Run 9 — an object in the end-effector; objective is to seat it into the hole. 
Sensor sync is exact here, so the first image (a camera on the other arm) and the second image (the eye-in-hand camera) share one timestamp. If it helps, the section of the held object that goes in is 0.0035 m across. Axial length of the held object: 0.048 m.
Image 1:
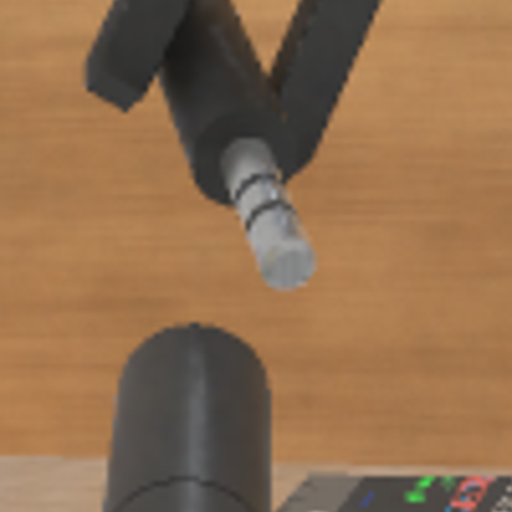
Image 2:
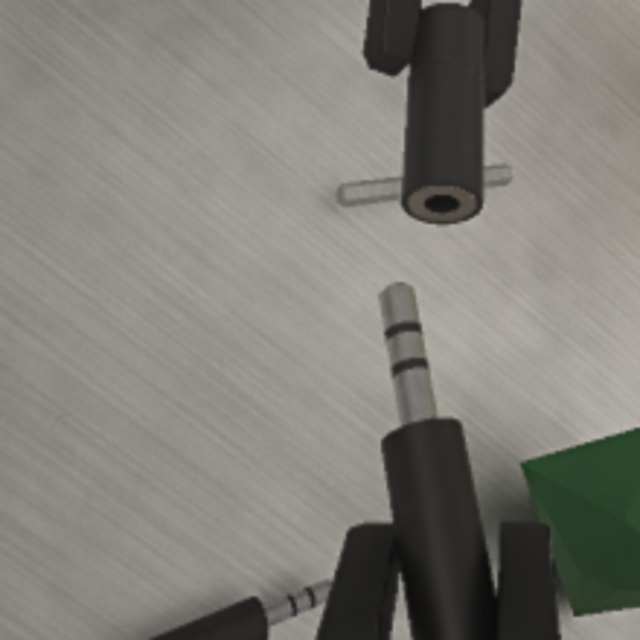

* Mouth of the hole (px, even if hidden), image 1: (193, 395)
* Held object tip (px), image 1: (290, 268)
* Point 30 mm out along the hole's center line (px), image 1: (207, 161)
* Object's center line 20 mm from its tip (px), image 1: (227, 115)
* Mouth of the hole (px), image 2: (442, 203)
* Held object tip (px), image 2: (395, 288)
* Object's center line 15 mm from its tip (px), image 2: (423, 446)
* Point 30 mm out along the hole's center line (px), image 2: (432, 504)
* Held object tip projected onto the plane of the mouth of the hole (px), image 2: (401, 182)
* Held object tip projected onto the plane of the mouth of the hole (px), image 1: (292, 369)
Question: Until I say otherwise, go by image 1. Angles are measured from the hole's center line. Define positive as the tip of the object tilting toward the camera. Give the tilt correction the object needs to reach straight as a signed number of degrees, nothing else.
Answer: 4
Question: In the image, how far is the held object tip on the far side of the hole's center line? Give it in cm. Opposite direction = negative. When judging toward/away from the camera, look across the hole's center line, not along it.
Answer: -0.17
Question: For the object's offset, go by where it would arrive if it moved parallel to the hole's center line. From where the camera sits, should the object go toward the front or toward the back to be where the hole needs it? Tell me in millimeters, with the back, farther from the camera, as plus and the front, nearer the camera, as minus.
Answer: +1.7 mm
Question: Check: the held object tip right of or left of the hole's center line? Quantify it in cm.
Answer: 0.56 cm right
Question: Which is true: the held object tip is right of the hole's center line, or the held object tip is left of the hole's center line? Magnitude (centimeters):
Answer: 0.56 cm right
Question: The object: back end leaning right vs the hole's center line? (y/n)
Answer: No
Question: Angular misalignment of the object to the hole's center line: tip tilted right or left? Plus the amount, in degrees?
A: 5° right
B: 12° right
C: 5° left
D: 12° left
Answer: B
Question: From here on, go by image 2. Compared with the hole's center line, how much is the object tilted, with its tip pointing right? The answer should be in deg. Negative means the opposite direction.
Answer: -13
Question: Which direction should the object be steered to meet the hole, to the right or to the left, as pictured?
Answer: It should be steered to the right.
